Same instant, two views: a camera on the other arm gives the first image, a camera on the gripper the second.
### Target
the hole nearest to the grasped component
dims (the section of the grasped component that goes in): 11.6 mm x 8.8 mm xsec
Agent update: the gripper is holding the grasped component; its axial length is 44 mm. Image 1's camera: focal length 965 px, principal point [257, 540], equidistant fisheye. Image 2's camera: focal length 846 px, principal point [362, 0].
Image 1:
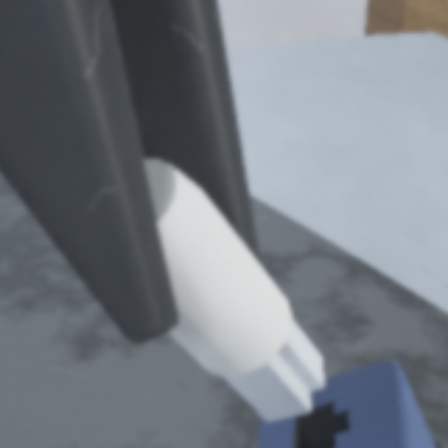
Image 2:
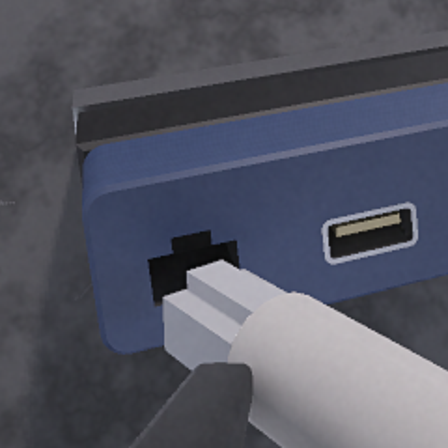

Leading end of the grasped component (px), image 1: [287, 382]
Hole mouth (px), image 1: [314, 430]

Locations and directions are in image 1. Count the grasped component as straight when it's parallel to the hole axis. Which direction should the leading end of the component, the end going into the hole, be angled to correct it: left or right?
left

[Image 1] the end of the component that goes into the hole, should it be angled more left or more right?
left

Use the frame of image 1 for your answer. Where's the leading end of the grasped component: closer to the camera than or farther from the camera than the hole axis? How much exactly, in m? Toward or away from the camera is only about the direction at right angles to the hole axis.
0.0000 m
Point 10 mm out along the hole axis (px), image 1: [287, 380]

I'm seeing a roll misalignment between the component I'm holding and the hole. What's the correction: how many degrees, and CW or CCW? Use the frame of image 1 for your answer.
6° CCW

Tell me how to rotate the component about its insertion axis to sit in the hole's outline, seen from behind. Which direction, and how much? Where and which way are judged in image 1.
Counterclockwise, 6 degrees
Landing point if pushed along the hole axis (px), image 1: [313, 430]
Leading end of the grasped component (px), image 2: [204, 307]
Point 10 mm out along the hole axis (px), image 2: [205, 308]
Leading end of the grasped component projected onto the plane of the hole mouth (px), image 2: [195, 273]
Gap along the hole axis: 0.0097 m

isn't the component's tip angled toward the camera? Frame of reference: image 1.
no

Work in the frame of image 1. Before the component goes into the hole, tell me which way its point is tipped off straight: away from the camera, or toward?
Away
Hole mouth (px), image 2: [195, 273]
